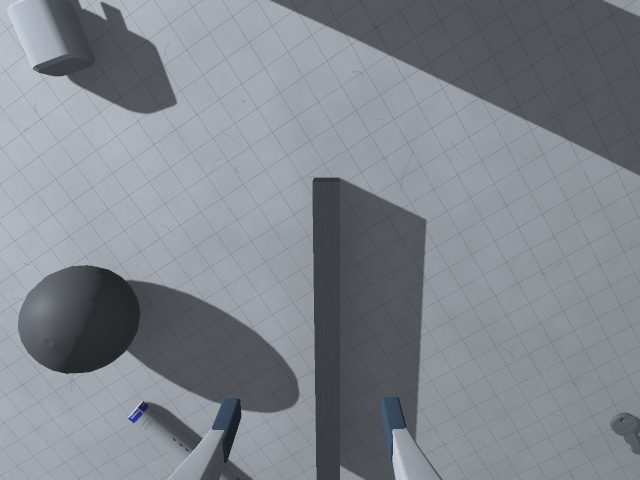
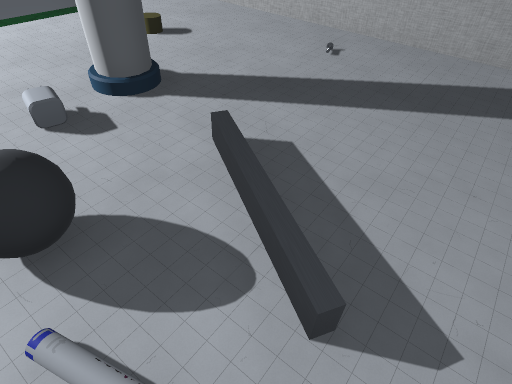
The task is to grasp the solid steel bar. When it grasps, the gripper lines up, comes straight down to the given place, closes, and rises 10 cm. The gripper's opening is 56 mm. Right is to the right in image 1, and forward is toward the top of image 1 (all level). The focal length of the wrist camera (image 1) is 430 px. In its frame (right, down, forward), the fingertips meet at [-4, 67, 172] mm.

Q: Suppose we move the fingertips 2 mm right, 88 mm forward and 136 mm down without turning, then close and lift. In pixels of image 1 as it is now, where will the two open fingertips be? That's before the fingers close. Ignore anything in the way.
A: [280, 165] and [365, 163]

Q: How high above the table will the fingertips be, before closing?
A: 15 mm

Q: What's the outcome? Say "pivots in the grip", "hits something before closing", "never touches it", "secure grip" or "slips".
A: never touches it

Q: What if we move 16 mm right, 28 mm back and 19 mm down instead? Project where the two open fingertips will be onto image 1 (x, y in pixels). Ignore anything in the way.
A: [286, 438] and [409, 437]

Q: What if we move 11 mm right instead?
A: [267, 408] and [408, 407]

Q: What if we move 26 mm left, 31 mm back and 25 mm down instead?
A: [199, 431] and [316, 430]

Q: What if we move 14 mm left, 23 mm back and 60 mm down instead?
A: [239, 377] and [341, 376]
